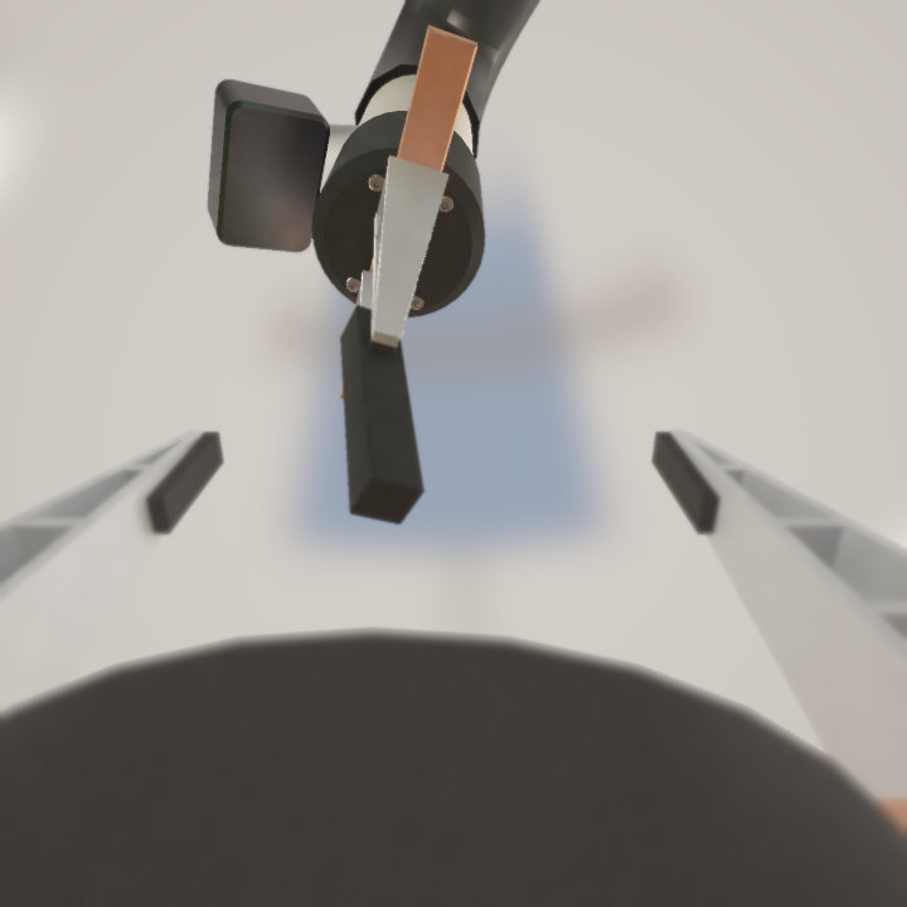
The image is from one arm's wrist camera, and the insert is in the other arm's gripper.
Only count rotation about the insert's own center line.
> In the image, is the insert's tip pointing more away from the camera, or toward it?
toward
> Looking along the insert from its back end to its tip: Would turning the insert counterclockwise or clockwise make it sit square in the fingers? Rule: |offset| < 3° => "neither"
clockwise
